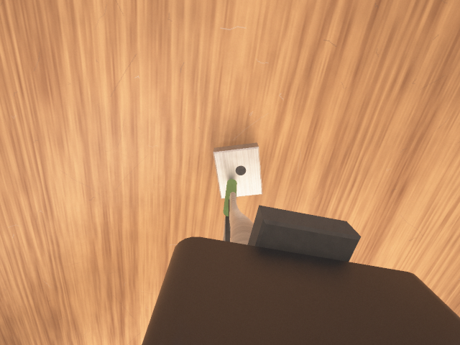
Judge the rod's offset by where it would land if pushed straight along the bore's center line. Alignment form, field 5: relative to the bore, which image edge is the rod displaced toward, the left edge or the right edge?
Left edge
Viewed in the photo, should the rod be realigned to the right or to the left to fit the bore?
Right
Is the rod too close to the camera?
No.
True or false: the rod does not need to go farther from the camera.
True
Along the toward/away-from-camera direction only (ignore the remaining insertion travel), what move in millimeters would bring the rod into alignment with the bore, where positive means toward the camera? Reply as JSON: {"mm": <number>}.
{"mm": 10.6}
